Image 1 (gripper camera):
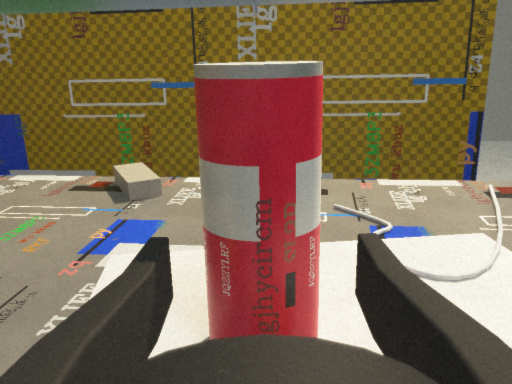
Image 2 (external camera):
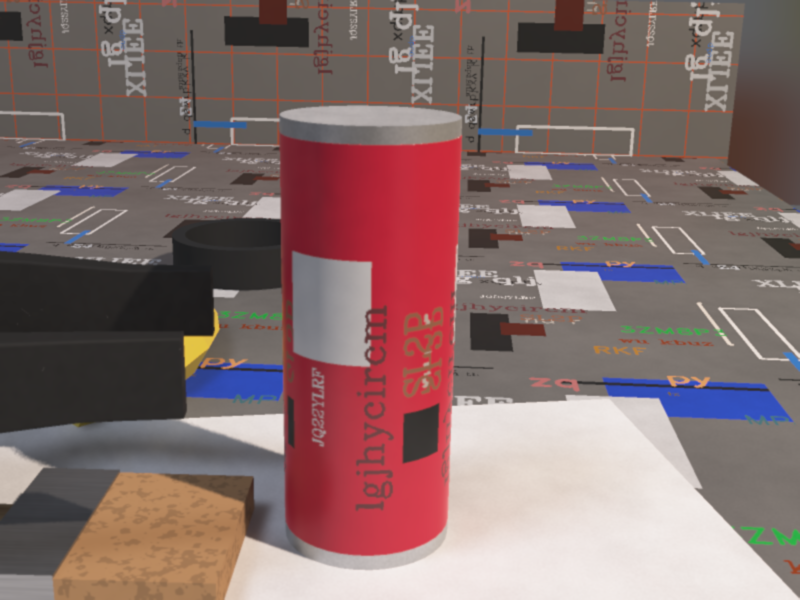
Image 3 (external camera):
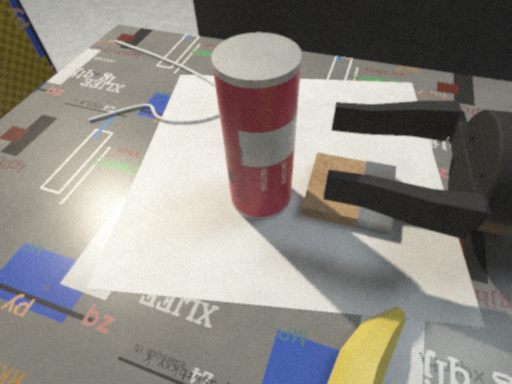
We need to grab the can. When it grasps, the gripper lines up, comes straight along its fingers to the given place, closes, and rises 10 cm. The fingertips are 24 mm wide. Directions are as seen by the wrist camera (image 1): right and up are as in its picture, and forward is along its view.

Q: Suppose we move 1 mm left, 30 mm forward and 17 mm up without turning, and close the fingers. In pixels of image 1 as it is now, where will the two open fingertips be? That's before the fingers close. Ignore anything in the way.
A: [181, 213] and [336, 210]

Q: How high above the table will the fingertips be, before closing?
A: 75 mm

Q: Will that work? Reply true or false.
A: false

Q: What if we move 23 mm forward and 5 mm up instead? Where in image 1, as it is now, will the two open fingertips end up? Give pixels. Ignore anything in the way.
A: [182, 246] and [343, 244]

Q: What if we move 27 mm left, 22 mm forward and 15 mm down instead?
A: [114, 297] and [276, 294]

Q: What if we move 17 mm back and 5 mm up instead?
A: [161, 259] and [368, 256]

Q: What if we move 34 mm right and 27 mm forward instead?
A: [267, 257] and [426, 254]
